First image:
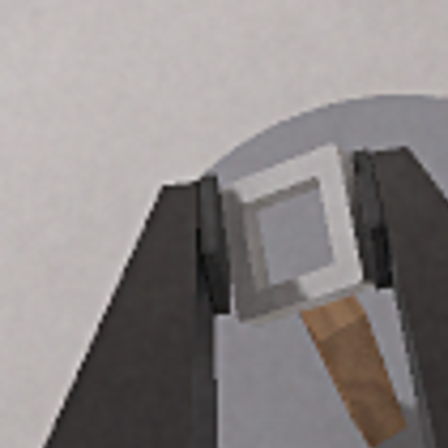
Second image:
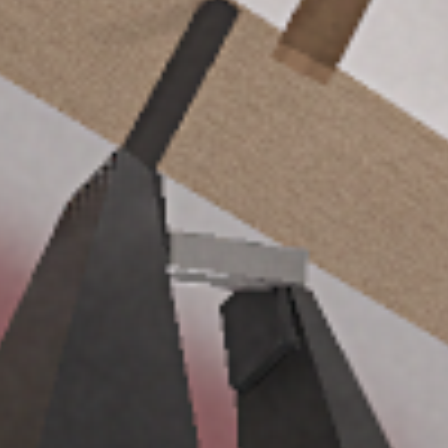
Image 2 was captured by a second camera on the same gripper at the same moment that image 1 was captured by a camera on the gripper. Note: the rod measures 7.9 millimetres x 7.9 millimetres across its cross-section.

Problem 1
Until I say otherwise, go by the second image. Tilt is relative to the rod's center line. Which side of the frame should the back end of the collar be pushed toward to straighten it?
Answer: Left
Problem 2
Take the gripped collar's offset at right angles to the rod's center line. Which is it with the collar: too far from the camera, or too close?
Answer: Too close to the camera, 1.1 mm.
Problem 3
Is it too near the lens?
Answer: Yes
